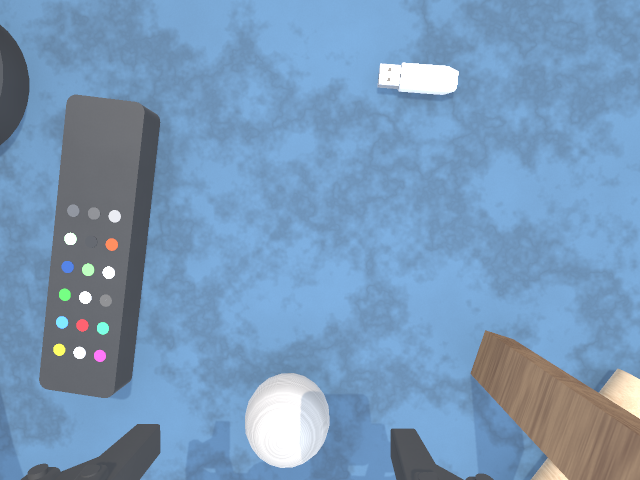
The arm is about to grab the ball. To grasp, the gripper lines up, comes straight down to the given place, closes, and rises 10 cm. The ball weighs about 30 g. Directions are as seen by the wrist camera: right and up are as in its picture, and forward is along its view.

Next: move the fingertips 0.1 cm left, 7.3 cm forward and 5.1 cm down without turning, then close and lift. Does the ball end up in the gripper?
No.
